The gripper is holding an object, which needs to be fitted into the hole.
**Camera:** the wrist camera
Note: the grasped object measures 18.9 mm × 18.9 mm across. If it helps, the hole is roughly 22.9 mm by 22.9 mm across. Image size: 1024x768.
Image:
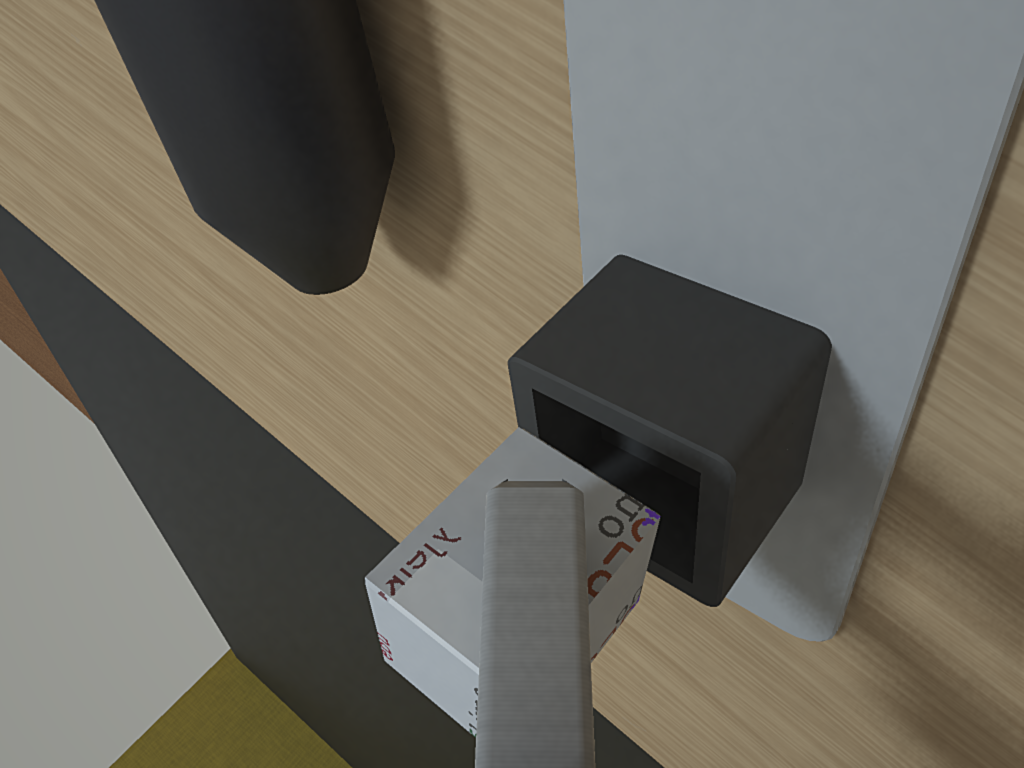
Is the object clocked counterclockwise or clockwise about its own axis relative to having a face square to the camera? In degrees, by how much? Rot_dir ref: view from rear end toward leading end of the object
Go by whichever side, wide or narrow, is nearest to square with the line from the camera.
18° counterclockwise
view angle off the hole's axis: 62°
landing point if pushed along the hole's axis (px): (612, 479)
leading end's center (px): (582, 514)
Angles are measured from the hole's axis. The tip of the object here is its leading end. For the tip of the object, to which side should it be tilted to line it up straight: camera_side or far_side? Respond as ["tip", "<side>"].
["tip", "camera_side"]
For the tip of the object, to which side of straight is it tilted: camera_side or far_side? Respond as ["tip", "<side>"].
["tip", "far_side"]
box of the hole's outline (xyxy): [531, 387, 700, 583]
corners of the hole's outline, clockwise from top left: (531, 387), (700, 473), (692, 583), (547, 499)
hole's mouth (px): (614, 488)
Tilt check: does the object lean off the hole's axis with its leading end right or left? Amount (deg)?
1° right
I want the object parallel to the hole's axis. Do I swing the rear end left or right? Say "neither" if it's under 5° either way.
neither
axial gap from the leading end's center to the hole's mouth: 6.2 mm
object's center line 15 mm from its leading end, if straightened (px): (502, 609)
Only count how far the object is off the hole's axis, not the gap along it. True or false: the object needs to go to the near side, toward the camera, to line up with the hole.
False
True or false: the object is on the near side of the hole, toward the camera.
True
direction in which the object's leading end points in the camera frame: [0.63, -0.58, 0.52]
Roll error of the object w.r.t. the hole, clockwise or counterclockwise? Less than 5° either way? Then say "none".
clockwise
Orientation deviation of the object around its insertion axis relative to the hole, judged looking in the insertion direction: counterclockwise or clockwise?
clockwise
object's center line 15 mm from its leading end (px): (501, 606)
